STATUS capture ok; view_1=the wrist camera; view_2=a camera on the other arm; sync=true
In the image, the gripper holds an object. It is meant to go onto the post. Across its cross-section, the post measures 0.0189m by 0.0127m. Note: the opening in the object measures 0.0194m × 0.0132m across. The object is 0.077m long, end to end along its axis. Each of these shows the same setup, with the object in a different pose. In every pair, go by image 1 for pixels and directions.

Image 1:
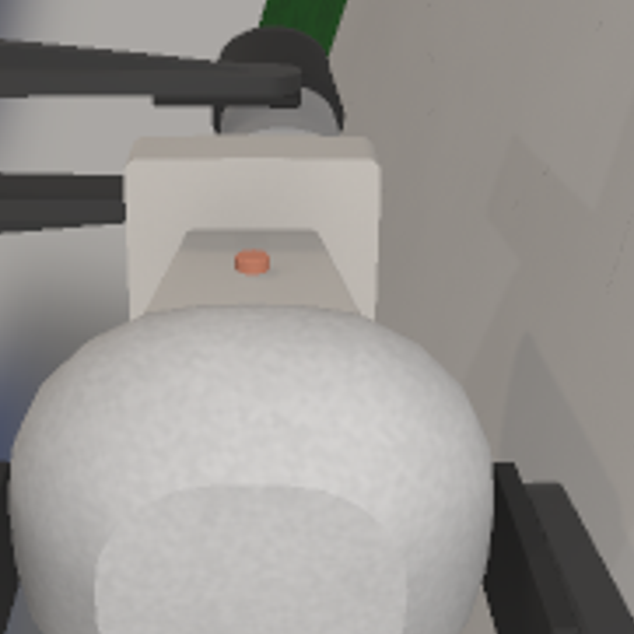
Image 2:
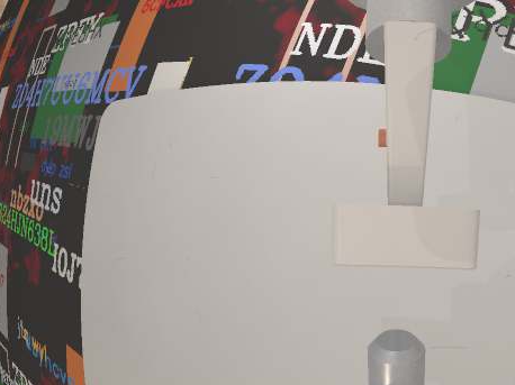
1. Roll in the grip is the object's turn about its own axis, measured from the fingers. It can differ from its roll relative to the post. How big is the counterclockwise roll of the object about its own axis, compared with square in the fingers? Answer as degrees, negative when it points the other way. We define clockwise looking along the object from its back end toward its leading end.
0

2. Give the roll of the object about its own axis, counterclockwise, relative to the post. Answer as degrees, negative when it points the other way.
0

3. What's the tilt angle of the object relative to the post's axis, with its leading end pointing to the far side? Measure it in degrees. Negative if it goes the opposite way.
-2

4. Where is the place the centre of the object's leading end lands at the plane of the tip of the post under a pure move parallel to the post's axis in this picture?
[252, 183]

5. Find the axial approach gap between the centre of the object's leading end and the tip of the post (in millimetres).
18.6

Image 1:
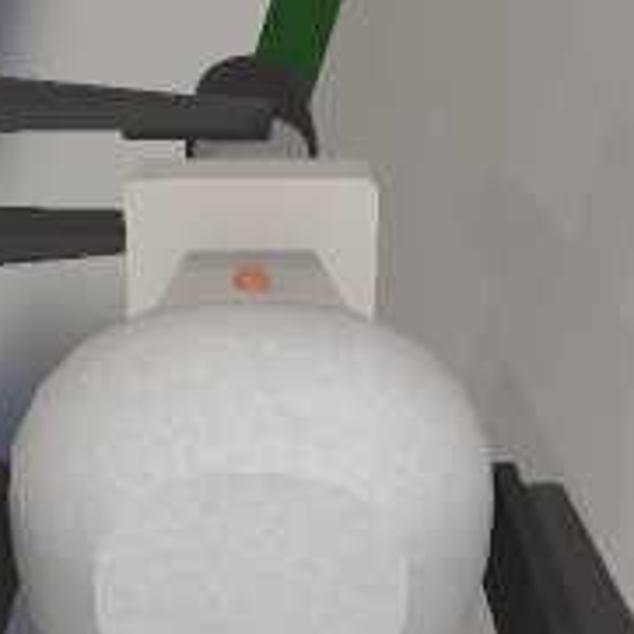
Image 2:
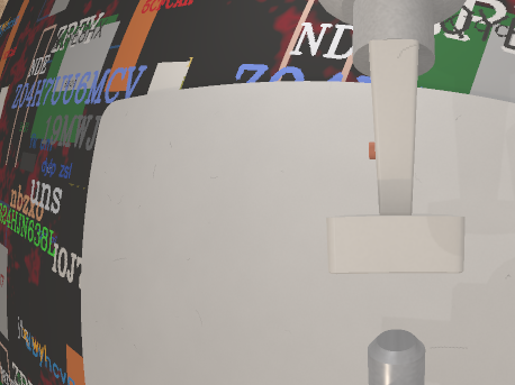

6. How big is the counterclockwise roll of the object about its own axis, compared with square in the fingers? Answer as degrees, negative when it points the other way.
0

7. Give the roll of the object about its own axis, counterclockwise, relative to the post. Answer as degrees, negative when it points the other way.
0

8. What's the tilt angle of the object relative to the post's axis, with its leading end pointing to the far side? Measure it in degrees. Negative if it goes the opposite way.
0

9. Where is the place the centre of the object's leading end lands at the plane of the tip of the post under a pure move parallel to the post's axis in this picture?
[251, 209]

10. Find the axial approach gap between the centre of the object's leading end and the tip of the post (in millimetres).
16.9

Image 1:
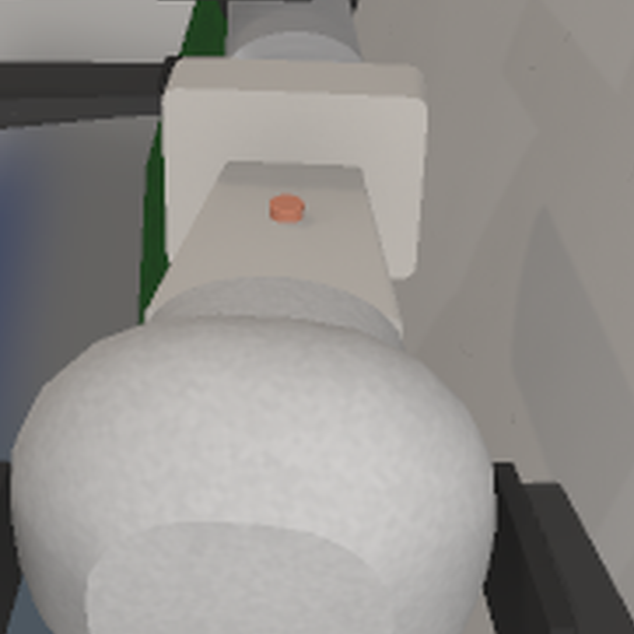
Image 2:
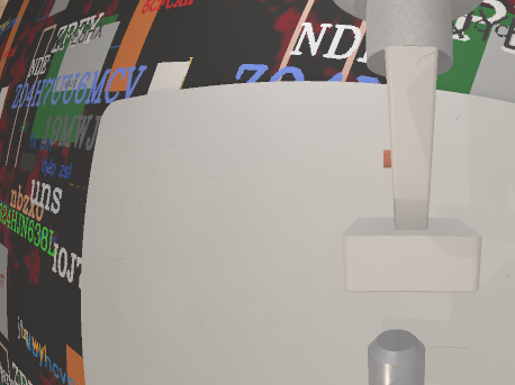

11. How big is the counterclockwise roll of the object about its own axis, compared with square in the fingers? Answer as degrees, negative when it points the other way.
0

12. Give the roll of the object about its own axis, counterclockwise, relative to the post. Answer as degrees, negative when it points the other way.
0

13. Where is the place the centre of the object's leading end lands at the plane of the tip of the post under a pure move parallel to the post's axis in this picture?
[293, 100]

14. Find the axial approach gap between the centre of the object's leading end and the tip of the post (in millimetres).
14.9
